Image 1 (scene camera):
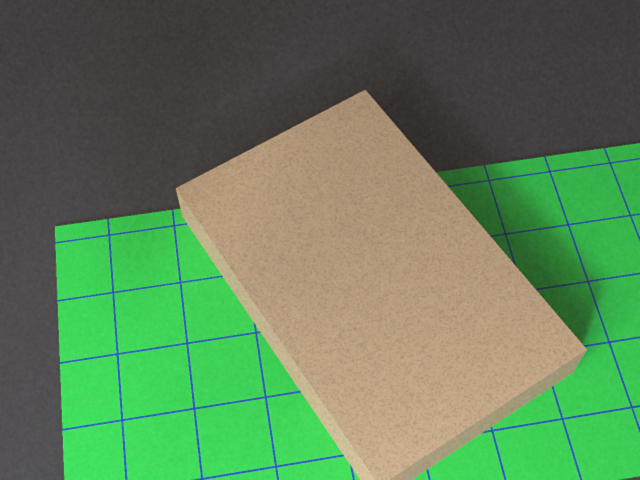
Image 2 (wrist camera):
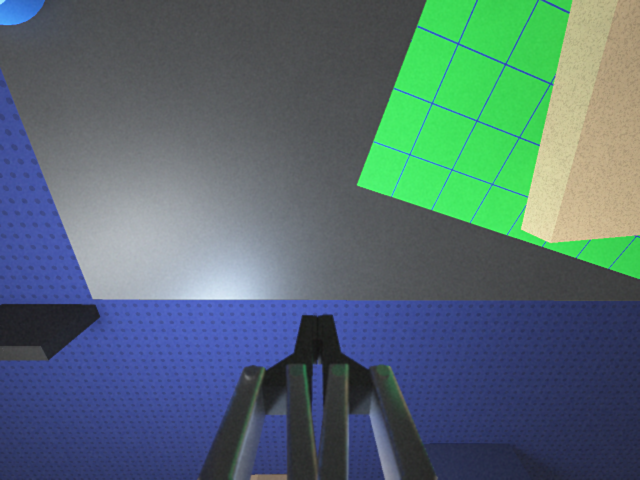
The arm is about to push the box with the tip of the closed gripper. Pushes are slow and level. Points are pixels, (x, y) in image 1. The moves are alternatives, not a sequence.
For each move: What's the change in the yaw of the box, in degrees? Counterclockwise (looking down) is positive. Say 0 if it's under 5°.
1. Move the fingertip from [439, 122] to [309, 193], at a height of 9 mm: 28
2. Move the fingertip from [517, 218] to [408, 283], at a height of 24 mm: -12
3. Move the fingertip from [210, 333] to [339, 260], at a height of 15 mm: -16
